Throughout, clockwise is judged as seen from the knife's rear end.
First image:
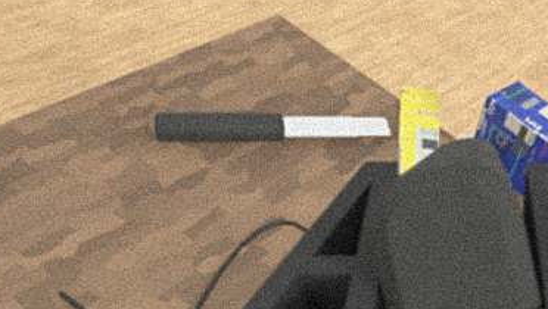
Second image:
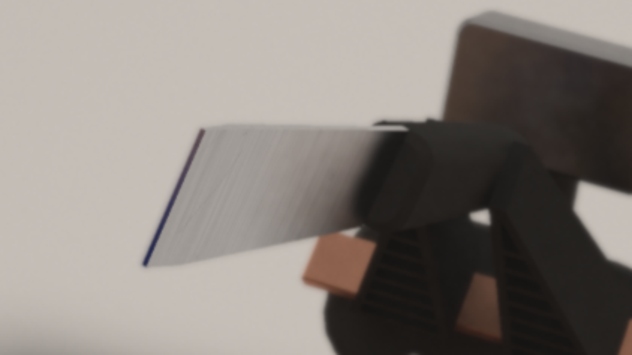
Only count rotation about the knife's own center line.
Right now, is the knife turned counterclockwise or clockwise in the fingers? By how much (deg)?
Counterclockwise, 13 degrees
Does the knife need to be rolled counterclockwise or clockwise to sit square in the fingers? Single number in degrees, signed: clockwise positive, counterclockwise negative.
13
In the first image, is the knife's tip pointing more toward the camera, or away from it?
Away
